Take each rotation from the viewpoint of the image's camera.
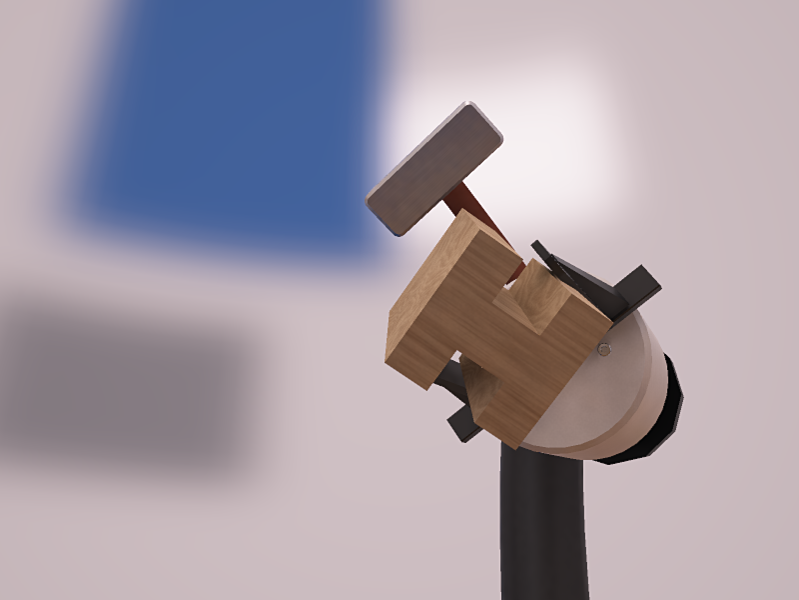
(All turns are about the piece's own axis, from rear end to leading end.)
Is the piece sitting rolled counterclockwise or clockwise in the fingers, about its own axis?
counterclockwise
